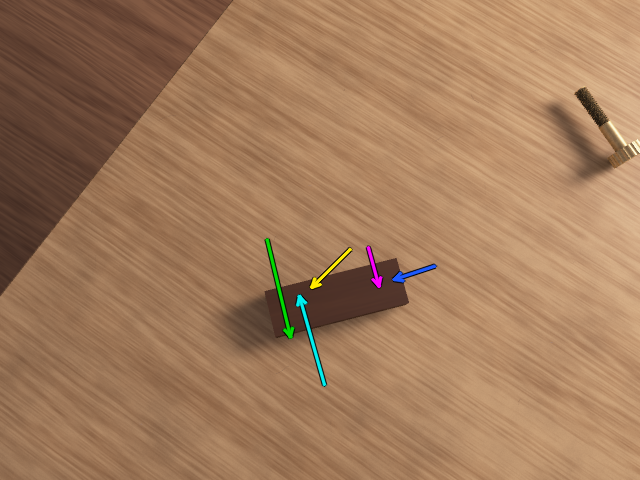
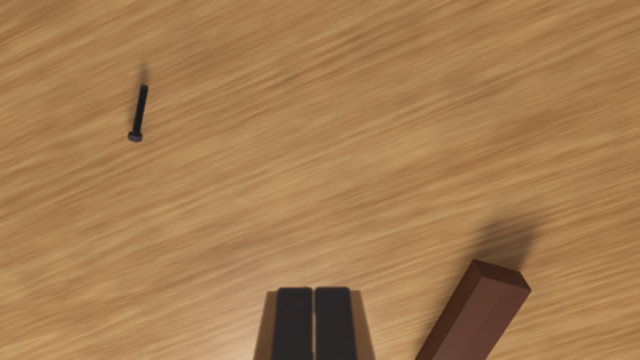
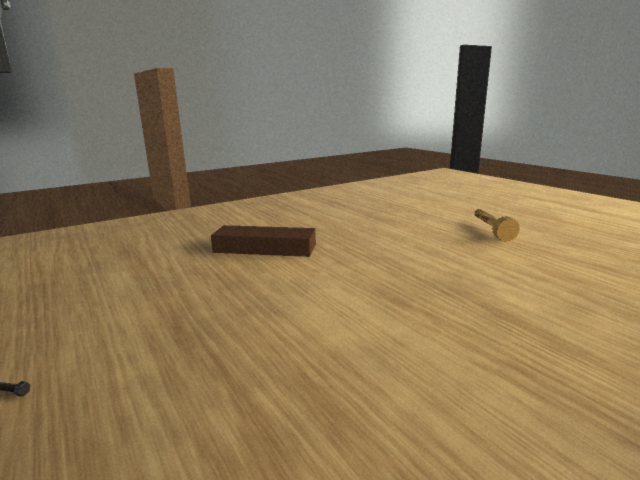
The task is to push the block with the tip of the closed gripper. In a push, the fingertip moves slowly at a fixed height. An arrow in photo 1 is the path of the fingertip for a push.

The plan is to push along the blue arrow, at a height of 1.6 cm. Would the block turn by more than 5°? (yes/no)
no

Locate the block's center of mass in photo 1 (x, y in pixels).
(336, 298)
